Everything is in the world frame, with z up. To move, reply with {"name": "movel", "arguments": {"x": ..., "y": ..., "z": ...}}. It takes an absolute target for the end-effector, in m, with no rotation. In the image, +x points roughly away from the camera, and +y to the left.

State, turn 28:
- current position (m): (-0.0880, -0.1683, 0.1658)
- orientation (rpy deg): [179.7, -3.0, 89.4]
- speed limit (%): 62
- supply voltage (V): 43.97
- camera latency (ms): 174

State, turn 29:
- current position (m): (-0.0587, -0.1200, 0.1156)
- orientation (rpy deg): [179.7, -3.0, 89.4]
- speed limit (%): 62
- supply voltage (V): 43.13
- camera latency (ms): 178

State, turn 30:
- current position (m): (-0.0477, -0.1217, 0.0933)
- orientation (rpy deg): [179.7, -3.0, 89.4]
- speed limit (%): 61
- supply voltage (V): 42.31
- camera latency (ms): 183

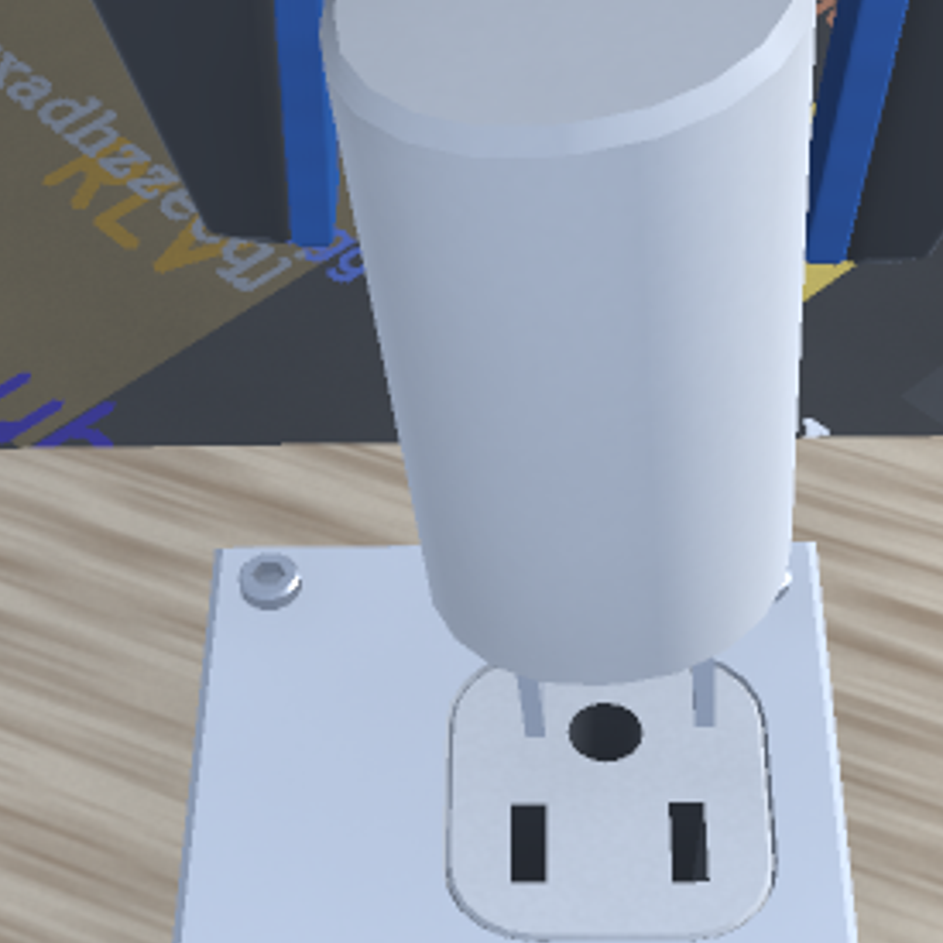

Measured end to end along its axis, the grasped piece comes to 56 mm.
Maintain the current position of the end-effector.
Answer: {"name": "movel", "arguments": {"x": -0.0477, "y": -0.1217, "z": 0.0933}}
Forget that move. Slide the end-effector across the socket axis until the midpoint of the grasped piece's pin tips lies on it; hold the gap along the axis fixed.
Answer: {"name": "movel", "arguments": {"x": -0.0541, "y": -0.1211, "z": 0.0933}}
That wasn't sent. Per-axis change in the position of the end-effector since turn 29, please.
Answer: (0.0110, -0.0017, -0.0223)
